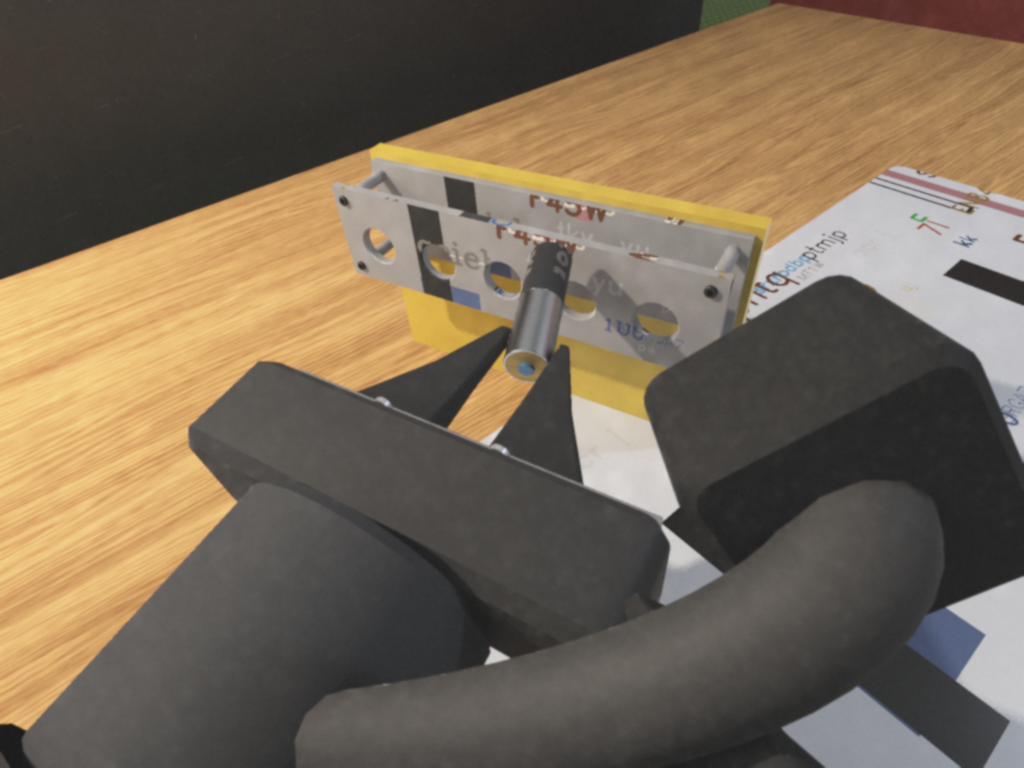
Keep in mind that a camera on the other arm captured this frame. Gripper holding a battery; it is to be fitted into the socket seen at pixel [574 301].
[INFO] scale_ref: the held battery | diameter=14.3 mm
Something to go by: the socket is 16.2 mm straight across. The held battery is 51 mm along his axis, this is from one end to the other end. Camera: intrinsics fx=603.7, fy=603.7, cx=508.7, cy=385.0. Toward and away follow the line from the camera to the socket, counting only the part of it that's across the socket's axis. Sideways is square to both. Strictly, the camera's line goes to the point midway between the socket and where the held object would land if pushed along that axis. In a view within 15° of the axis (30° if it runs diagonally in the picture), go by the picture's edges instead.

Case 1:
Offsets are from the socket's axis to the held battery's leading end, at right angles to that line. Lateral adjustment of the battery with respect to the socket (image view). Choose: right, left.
Right

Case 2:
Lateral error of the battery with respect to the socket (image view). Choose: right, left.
Left

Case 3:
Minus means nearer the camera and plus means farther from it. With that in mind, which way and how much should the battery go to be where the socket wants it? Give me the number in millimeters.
+16 mm

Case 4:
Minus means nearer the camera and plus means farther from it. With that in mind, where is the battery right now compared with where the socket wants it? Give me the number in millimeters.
-16 mm

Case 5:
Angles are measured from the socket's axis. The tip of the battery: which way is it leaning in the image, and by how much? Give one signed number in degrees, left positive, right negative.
19°

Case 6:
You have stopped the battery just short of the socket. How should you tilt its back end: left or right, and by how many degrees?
Left, 19°
